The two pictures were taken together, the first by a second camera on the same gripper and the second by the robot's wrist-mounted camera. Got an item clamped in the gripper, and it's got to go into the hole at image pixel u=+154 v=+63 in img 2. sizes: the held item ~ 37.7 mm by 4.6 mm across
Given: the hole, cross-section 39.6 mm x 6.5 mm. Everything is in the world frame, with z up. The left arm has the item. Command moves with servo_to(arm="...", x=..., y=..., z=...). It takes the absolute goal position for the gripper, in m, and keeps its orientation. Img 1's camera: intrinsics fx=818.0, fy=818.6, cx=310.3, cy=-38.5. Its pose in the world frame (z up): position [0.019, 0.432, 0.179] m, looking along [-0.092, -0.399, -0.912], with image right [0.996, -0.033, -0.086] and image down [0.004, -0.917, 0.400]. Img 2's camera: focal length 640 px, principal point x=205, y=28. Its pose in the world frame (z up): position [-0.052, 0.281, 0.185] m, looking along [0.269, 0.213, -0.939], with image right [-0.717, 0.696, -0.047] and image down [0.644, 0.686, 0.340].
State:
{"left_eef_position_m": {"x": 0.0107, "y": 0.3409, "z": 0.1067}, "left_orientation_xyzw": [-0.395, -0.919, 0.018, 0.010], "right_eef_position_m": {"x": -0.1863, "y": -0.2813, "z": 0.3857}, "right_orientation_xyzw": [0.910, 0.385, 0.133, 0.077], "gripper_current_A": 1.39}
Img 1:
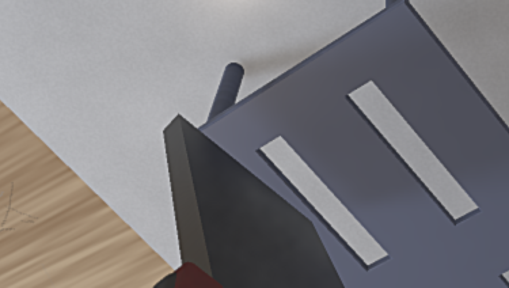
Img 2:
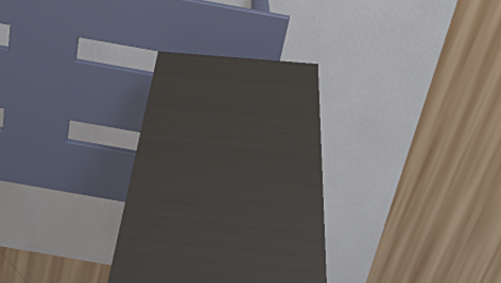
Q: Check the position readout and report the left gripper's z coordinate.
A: 0.1067
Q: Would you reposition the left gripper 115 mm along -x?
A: servo_to(arm="left", x=-0.1043, y=0.3409, z=0.1067)
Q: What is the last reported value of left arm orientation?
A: [-0.395, -0.919, 0.018, 0.010]
